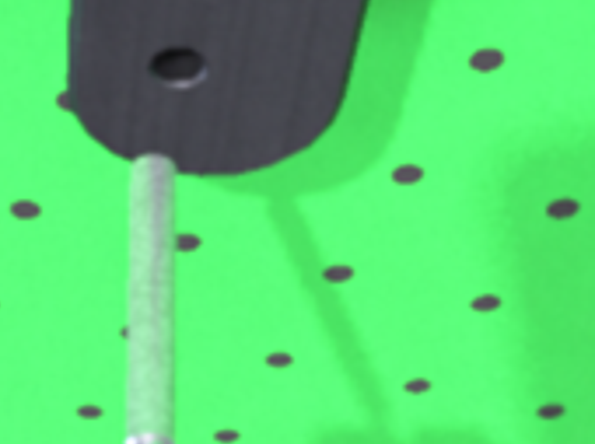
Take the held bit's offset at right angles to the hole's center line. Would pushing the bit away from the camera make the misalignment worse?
Yes
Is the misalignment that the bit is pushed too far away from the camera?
Yes
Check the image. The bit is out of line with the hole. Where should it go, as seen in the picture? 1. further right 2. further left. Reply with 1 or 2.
1
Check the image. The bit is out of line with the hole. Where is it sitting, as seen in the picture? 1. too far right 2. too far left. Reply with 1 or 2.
2
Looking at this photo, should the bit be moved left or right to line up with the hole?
It should be moved right.
